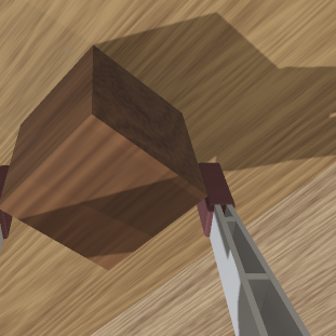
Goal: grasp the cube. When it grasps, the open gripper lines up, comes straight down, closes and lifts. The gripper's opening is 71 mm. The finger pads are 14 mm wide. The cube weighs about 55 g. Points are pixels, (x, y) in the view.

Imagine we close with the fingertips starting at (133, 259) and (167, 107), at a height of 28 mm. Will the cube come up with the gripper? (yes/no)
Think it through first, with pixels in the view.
Way in: clear.
The fingers overlap it by 17 mm from their tips.
They meet a corner or a slope.
That's too steep for friction to hold.
Answer: no
